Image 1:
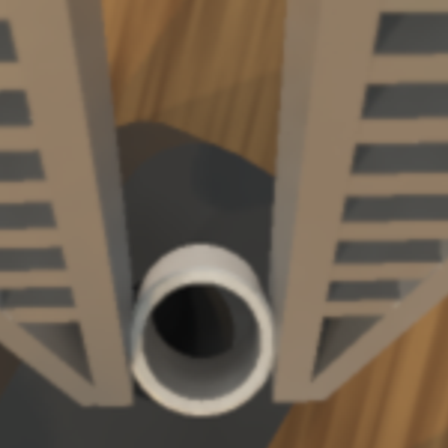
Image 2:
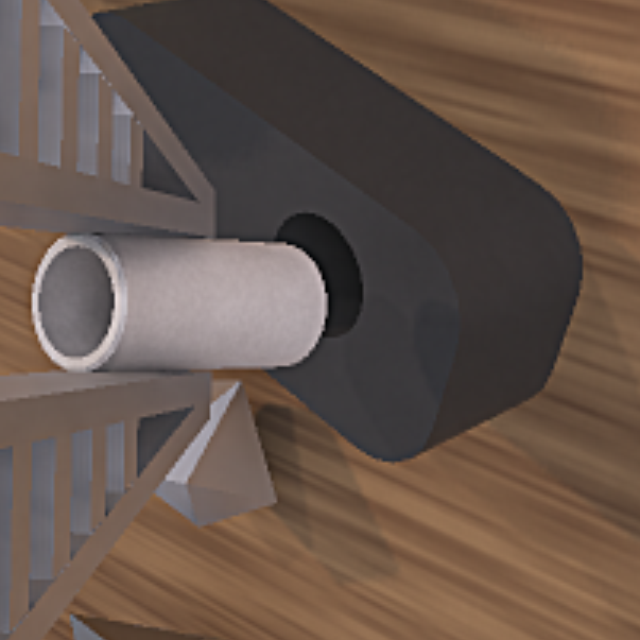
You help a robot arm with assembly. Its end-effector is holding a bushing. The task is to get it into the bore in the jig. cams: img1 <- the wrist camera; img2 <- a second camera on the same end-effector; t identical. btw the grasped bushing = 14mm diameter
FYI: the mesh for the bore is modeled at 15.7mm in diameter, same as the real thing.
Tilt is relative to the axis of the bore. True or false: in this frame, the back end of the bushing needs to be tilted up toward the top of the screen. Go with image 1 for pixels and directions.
False
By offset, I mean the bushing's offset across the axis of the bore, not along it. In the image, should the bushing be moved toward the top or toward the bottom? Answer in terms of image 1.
Bottom
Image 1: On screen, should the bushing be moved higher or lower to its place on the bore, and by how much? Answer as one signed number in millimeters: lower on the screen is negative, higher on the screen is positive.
-6.1 mm
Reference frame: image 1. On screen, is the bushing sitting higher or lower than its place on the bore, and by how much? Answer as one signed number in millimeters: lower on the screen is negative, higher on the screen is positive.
+6.1 mm
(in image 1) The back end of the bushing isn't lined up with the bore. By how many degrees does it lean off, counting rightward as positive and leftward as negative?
-16.6°
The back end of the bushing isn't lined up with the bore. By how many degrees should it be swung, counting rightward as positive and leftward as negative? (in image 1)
+16.6°
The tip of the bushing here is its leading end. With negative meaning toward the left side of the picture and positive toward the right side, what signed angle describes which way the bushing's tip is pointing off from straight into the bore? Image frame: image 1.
+16.6°
